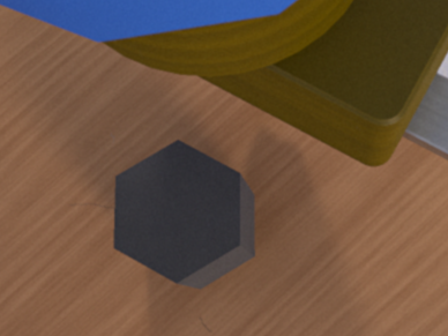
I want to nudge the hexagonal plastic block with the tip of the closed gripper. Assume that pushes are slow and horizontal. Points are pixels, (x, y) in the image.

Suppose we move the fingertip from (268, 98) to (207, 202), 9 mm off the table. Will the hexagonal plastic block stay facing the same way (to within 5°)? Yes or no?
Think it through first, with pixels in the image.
In the image, it goes mostly down.
The center of mass is at (190, 219). Projected to the push's height, it's at (196, 223).
The push's line passes through the center of mass.
Pushing down, through the center of mass, slides it with almost no turn.
Answer: Yes
